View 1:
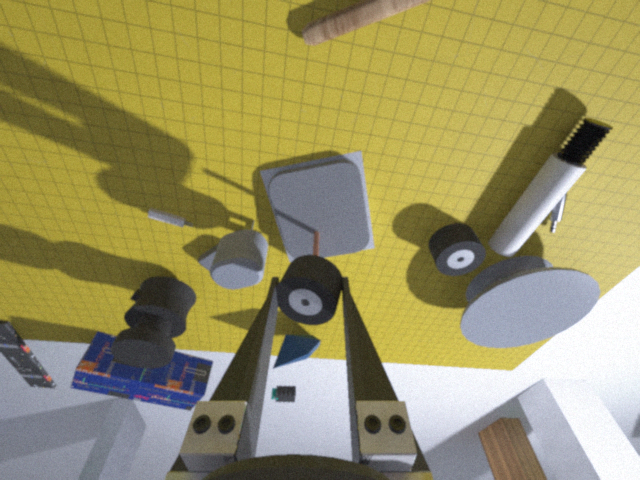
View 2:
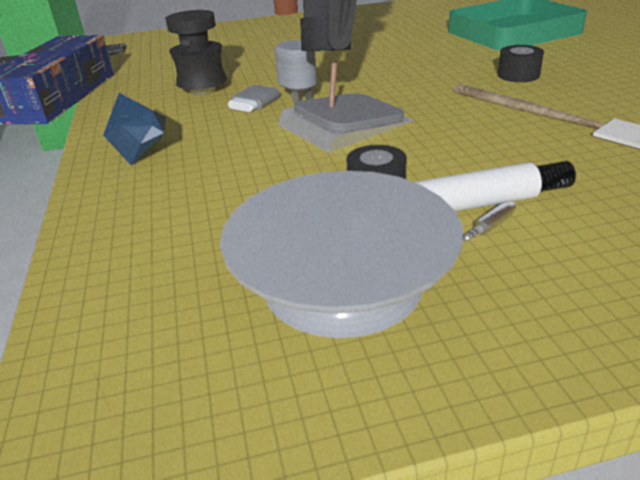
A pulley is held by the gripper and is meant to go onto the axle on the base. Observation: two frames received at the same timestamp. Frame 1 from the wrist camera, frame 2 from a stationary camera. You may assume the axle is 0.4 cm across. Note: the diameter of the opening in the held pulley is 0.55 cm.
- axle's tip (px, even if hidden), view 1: [315, 260]
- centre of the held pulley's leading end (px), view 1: [315, 278]
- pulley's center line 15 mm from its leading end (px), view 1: [308, 294]
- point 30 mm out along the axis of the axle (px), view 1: [314, 293]
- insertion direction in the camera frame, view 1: [0.00, -0.55, 0.84]
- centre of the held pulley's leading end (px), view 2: [326, 50]
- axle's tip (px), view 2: [334, 62]
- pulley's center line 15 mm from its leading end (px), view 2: [325, 28]
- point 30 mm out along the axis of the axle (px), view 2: [337, 18]
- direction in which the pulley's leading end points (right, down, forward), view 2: [0.03, 0.95, 0.30]
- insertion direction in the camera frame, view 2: [-0.06, 0.87, 0.49]
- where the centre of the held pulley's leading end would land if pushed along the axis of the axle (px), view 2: [325, 63]
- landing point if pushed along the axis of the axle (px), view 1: [315, 269]
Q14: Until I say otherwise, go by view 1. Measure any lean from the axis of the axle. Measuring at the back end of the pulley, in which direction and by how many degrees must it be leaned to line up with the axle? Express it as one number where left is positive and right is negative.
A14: -13°
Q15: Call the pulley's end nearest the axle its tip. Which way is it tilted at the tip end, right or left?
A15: right
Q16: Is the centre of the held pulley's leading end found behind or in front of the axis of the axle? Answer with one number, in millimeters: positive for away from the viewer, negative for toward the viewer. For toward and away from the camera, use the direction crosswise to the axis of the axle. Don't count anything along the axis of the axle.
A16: 7
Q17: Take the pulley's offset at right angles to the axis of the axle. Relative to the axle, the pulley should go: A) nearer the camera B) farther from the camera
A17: A
